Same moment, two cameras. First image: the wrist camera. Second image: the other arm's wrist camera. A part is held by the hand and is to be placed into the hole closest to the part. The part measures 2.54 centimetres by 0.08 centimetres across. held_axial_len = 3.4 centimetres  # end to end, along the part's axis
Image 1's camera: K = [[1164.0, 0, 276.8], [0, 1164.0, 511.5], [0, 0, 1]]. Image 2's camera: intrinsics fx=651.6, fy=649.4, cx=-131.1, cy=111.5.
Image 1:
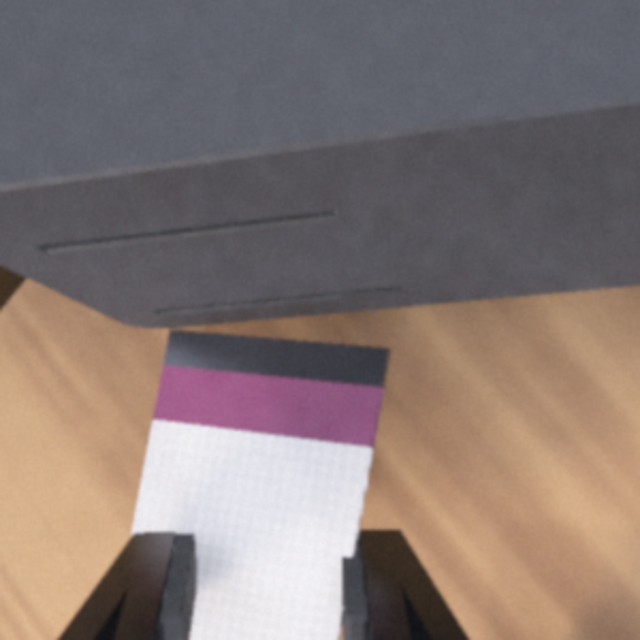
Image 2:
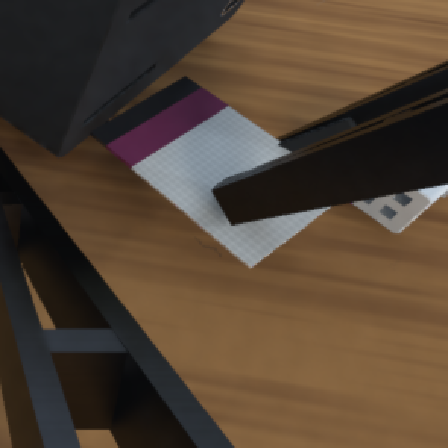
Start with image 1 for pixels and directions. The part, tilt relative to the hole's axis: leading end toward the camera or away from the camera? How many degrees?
Toward, 1°

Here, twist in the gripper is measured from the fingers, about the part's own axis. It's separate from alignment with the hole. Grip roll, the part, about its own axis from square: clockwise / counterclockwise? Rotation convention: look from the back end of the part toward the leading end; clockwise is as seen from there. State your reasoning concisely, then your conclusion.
Across its leading end, its midline runs from [173, 330] to [387, 348]
Square in the fingers, that would run from [157, 317] to [394, 359]
So it's rolled about 25° counterclockwise
Answer: Counterclockwise

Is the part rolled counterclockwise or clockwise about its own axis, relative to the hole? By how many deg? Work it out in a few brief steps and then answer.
Across its leading end, its midline runs from [173, 330] to [387, 348]
Matched to the hole, that would run from [166, 326] to [391, 352]
So it's rolled about 7° counterclockwise
Answer: Counterclockwise, 7°

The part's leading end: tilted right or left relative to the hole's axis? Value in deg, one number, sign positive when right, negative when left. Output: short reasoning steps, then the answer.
Leading end at [275, 338]
30 mm back along its center line: [222, 625]
If it were straight, that would be at [279, 630]
The difference has a component of 56.9 px left
At about 9.83 px/mm, that's 56.9 / 9.83 = 5.8 mm
Its back end leans asin(5.8 / 30) = 11° that way, so its leading end points right
Answer: 11

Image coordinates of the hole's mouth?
[274, 301]

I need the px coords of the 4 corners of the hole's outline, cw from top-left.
[154, 310], [397, 287], [401, 291], [161, 314]

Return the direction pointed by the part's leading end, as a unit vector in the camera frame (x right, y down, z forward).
[0.18, -0.98, 0.05]

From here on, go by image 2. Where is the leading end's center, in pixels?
[138, 104]

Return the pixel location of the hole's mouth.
[121, 92]

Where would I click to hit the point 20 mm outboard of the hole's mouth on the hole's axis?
[217, 152]

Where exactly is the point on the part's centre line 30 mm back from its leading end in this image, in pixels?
[281, 212]

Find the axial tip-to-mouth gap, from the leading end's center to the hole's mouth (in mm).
3.9 mm

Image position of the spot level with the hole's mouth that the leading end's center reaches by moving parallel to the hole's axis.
[121, 93]

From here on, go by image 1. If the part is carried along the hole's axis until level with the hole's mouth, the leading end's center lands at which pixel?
[275, 301]

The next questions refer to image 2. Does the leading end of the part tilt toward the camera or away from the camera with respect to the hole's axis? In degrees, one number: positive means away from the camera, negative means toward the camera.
10

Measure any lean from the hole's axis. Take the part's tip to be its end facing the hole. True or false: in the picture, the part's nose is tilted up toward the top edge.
True

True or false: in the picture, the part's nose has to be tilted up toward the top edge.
False
